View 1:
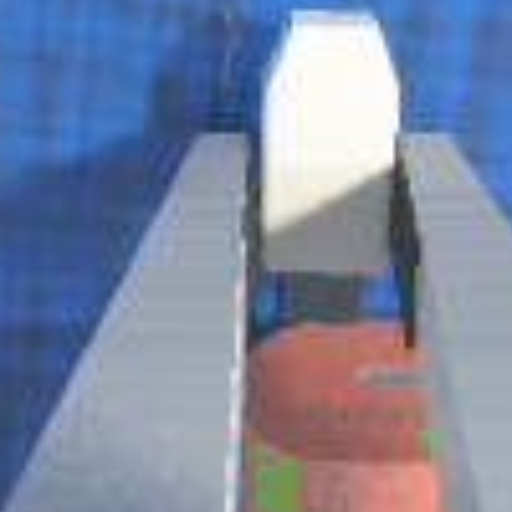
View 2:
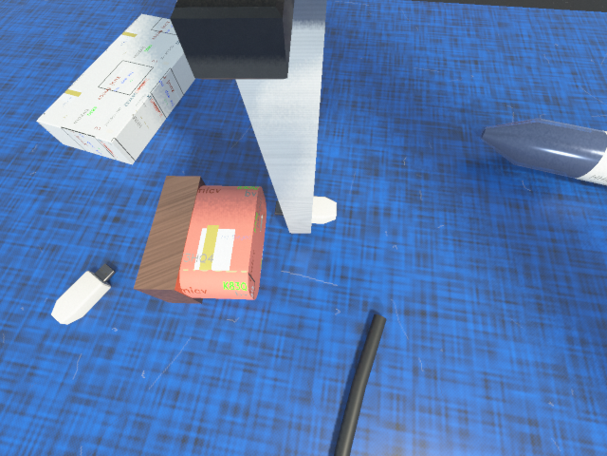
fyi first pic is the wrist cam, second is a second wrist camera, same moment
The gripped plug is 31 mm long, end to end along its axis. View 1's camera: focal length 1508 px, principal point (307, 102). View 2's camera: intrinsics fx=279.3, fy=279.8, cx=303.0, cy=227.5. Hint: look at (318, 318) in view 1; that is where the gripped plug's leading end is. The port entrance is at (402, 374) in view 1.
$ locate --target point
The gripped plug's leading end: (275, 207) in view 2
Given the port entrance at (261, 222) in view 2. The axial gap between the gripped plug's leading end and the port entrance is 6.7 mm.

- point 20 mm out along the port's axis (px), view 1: (407, 193)
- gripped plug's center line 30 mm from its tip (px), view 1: (332, 31)
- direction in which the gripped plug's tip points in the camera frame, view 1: [-0.04, 0.94, 0.34]
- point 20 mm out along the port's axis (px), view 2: (300, 223)
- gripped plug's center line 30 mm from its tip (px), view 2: (333, 210)
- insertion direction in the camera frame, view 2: [-1.00, -0.02, 0.04]
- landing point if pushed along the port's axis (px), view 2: (262, 207)
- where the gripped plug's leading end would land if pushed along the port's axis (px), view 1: (317, 377)

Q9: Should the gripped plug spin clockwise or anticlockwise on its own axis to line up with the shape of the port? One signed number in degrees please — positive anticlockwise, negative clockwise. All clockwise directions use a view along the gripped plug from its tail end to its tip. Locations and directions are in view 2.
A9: 0

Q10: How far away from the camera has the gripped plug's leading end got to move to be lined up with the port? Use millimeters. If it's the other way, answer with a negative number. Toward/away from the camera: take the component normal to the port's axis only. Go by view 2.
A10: -3.6

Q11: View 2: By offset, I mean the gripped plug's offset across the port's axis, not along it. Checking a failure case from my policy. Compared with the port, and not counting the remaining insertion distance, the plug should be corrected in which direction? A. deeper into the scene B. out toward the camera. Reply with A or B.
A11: B

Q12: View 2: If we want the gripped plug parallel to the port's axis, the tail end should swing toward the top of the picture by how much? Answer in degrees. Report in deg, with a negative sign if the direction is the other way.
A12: +2

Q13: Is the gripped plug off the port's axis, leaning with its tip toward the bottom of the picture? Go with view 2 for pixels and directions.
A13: no

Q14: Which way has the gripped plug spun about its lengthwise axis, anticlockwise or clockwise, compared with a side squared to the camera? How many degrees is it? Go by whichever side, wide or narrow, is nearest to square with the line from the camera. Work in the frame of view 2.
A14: Hard to tell from this view: probably between 44° clockwise and 15° clockwise. I'd look again from closer, or from another side.

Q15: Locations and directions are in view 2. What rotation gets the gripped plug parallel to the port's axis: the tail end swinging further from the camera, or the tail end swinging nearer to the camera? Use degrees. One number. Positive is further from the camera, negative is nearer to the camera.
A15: +1

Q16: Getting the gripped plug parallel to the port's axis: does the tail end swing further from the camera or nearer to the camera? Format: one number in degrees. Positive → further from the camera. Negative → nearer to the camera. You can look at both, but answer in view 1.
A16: 0

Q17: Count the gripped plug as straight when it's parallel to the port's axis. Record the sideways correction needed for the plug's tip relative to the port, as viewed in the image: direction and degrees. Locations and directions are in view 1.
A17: Right, 2°
